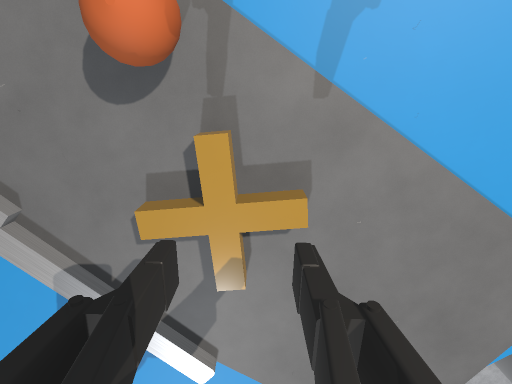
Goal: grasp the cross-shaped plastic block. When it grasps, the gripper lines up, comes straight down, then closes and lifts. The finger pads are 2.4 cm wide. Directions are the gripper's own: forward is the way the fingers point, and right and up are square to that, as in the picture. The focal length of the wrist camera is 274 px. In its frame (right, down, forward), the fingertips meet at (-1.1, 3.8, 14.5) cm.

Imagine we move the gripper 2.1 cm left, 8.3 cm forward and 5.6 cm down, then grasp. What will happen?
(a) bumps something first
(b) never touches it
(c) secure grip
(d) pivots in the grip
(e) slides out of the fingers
c

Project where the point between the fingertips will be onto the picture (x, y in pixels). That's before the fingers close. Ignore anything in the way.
(219, 265)

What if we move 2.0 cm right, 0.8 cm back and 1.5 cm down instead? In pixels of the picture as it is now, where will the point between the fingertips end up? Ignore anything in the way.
(274, 297)

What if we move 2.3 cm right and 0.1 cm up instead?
(279, 263)

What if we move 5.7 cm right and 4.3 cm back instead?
(377, 329)

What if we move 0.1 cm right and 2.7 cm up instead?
(237, 216)

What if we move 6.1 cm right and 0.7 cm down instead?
(348, 277)

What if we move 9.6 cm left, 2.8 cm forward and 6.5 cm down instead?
(101, 319)

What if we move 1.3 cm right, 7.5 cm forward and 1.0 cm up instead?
(260, 199)
